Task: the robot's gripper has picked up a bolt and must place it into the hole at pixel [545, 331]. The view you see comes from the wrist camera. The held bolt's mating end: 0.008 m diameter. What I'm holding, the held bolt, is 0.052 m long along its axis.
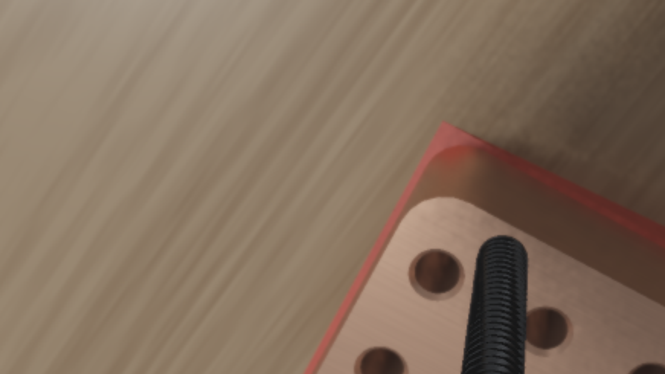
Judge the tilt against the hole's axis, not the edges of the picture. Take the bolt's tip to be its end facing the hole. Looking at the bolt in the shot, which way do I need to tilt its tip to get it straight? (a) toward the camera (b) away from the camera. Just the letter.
b

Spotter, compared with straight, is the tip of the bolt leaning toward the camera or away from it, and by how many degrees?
Toward the camera, 3.5°

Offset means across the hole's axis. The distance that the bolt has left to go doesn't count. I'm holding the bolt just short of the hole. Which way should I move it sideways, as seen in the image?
Right.

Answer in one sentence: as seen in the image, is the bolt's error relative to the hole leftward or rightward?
Its error is leftward.

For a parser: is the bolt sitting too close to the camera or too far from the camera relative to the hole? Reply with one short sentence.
It is too close to the camera.

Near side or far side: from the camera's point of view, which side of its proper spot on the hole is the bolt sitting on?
Near side
